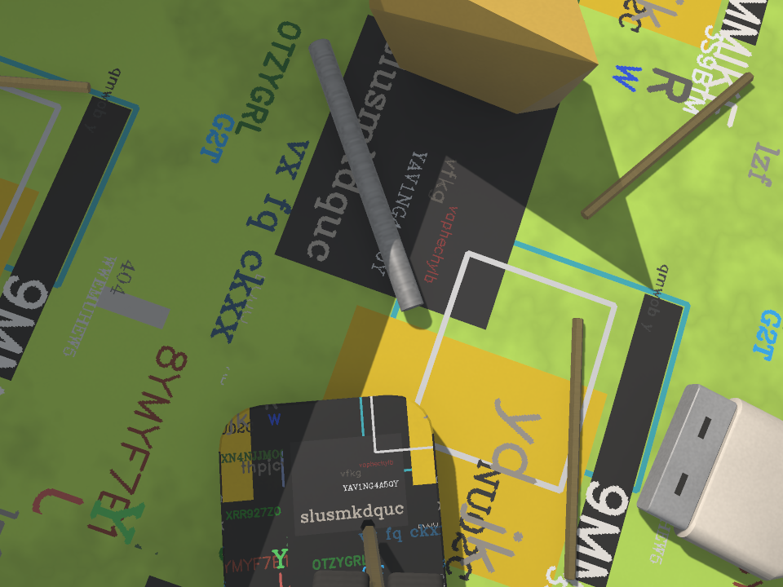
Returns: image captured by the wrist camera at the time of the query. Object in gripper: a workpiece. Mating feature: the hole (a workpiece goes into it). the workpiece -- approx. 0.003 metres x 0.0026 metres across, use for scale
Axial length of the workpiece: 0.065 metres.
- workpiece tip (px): (369, 531)
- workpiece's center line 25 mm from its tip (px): (374, 576)
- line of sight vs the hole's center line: 10.9°
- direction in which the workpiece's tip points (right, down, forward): [-0.08, 0.02, 1.00]
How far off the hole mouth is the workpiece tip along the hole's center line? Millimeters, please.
Can't tell exactly from nearly end-on: probably 0 to 16 mm. A side view would settle it.
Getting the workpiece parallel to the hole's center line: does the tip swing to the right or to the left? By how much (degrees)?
right, 0.6°
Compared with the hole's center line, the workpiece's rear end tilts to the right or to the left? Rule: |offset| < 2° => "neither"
neither
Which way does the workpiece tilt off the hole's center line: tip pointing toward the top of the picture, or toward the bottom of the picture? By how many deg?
up, 7.4°
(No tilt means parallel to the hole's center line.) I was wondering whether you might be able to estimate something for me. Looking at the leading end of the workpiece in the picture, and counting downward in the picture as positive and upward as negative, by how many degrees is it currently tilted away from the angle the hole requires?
-7.4°
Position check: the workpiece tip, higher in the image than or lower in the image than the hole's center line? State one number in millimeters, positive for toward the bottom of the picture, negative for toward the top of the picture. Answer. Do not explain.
0
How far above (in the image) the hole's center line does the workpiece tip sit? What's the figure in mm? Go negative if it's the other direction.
0
